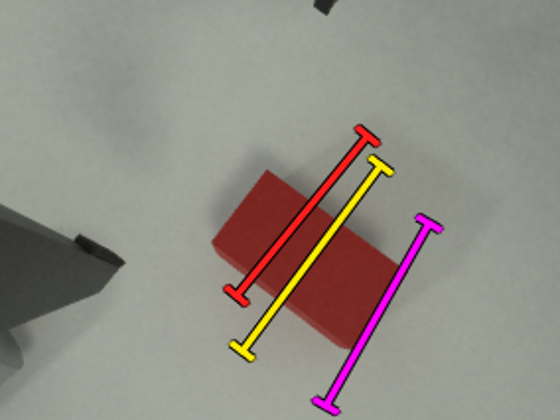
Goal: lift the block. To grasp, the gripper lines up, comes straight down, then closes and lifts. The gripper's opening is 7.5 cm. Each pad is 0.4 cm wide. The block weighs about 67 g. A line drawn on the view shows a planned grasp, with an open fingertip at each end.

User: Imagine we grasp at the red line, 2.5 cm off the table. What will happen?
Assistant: It's held firmly, and lifts cleanly.
